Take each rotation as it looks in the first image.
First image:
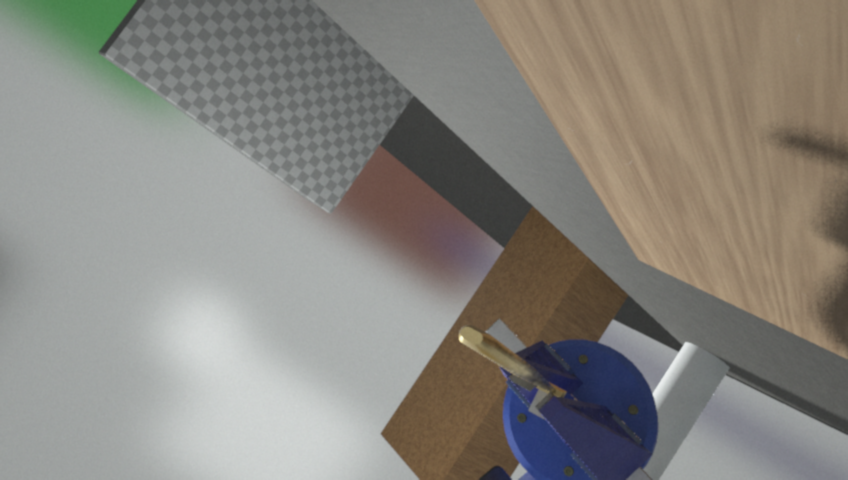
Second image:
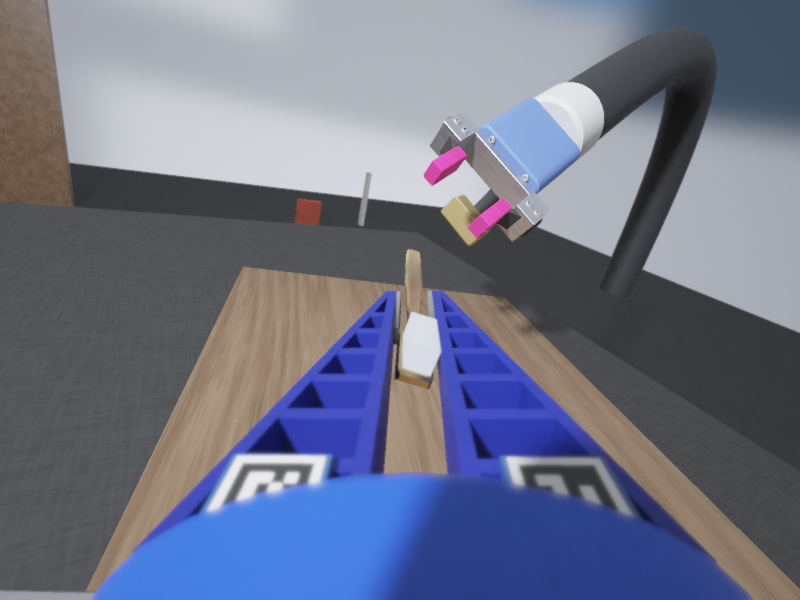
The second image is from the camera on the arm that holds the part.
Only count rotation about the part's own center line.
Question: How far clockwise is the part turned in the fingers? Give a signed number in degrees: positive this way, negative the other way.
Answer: -19.4

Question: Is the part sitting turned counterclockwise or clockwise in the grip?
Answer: Counterclockwise
